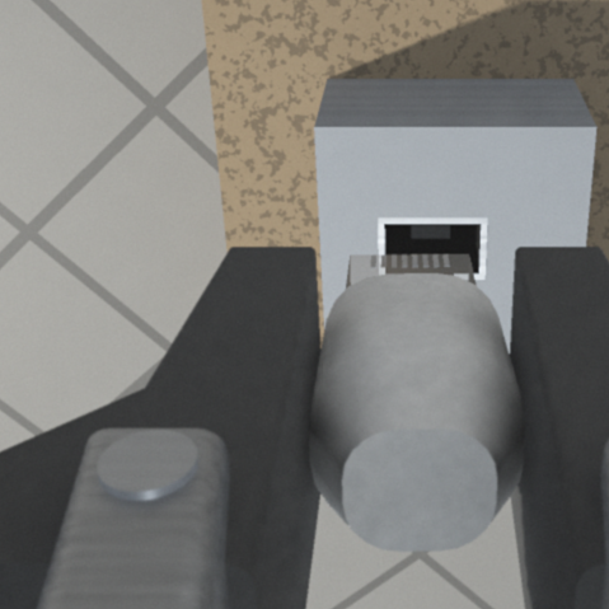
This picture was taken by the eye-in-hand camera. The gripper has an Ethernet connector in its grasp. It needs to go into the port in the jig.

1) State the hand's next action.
Swing the Ethernet connector's back end 9° further from the camera, pivoting on its tip. Move the Ethernet connector 2.6 mm to the right and 9.5 mm further from the camera. Then slide it straight in.

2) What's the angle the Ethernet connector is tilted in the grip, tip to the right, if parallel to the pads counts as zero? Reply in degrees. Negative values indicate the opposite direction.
-1
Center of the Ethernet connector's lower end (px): (409, 285)
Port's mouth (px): (432, 249)
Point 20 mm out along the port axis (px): (435, 331)
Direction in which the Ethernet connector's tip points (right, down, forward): [-0.02, -0.33, 0.94]
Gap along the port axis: 26.8 mm
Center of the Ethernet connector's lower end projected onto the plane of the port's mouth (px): (410, 180)
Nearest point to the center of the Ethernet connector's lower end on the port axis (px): (436, 366)
